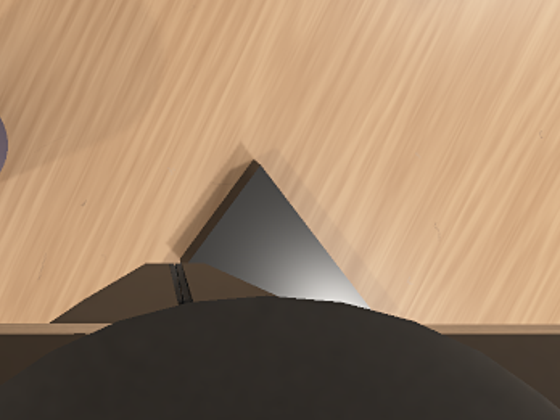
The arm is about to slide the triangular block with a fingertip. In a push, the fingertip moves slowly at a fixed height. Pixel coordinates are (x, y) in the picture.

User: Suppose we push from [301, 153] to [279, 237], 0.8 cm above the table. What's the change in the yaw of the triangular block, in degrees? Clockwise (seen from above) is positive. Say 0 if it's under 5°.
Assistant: -23
